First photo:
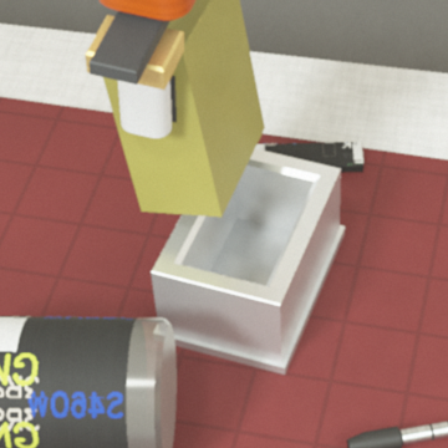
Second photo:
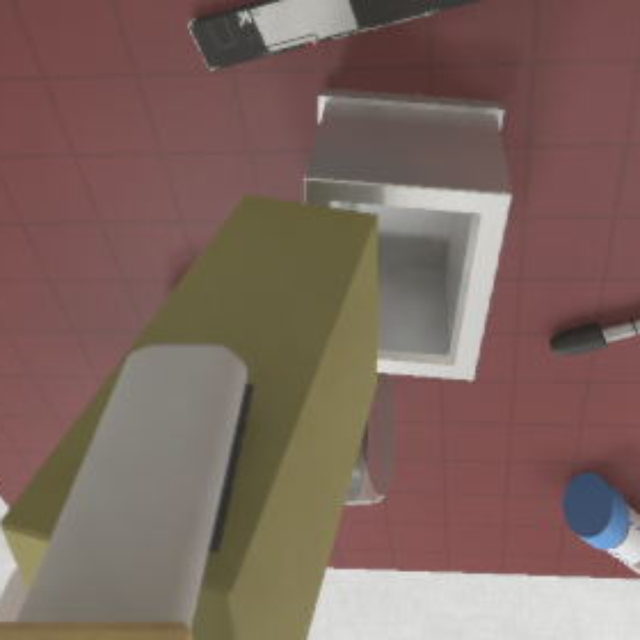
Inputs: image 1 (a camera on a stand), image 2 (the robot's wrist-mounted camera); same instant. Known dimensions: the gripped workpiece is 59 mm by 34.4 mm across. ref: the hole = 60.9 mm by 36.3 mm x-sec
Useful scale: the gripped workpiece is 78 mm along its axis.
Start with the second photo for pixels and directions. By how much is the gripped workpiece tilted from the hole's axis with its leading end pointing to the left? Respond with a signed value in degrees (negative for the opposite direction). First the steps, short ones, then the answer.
Leading end at [315, 293]
30 mm back along its center line: [270, 391]
If it were straight, that would be at [293, 402]
The difference has a component of 23.8 px to the left
At about 4.49 px/mm, that's 23.8 / 4.49 = 5.3 mm
Its tail end leans asin(5.3 / 30) = 10° that way, so its leading end points to the right
Answer: -10
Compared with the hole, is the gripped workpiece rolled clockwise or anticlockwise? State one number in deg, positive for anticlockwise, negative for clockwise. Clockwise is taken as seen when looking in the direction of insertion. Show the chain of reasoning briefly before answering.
Across its leading end, its midline runs from [257, 282] to [375, 304]
Matched to the hole, that would run from [257, 279] to [375, 307]
So it's rolled about 3° anticlockwise
Answer: 3
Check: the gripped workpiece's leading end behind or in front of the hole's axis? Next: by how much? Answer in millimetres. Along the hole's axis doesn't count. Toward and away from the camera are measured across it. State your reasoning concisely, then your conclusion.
The second photo: leading end at [315, 293], hole at [398, 290]
The first photo: leading end at [205, 169], hole at [249, 218]
Let g be the gap along the axis, d the offset away from the second photo's camera, and s the offset to the right in the second photo
s ≈ -22.9 mm
In the second photo it looks 1.8 mm out along the axis: 0.76 g + 0.64 d + 0.05 s = 1.8
In the first photo it looks 21.0 mm out along the axis: 0.68 g - 0.66 d - 0.31 s = 21.0
Solving: g = 11.6 mm, d = -9.1 mm
Answer: 9.1 mm in front
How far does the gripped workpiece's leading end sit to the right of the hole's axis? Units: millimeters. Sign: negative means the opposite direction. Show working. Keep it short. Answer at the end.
Leading end at [315, 293], hole at [398, 290]
Gap along the axis ≈ 11.6 mm
Pushed straight in, it lands at [322, 260]
Its miss has a component of 79.3 px to the left
Scale that way ≈ 3.46 px/mm
Offset = 79.3 / 3.46 = 22.9 mm
Answer: -22.9
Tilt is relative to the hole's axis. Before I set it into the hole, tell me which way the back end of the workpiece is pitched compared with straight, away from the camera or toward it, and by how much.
Toward the camera by 4°
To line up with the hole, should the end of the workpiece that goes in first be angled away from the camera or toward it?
toward
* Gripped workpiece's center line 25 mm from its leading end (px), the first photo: [193, 119]
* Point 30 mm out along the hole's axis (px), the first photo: [246, 166]
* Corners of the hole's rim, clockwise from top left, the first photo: [233, 158], [314, 177], [266, 282], [180, 260]
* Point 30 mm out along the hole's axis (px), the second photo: [393, 389]
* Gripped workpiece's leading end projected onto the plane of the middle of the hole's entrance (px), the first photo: [206, 188]
